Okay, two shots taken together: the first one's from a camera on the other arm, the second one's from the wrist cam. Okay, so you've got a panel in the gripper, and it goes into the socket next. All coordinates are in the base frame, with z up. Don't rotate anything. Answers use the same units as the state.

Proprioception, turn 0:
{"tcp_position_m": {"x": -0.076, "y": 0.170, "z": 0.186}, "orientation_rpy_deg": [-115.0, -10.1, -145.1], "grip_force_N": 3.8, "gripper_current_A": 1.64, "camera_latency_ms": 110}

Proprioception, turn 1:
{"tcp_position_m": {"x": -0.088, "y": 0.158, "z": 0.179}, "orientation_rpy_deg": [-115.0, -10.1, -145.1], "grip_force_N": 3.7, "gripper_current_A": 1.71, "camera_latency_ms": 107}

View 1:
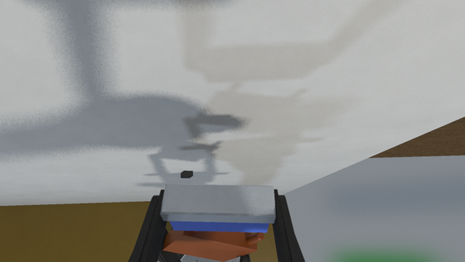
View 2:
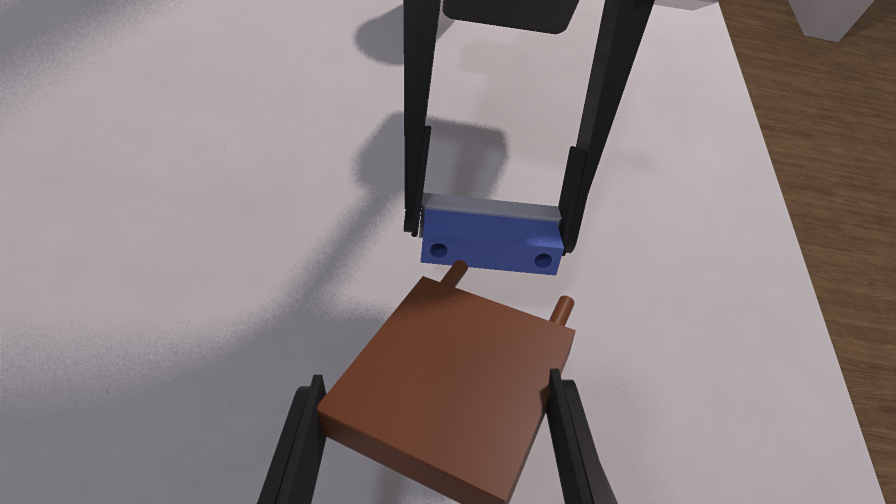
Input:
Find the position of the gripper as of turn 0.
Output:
{"x": -0.076, "y": 0.170, "z": 0.186}
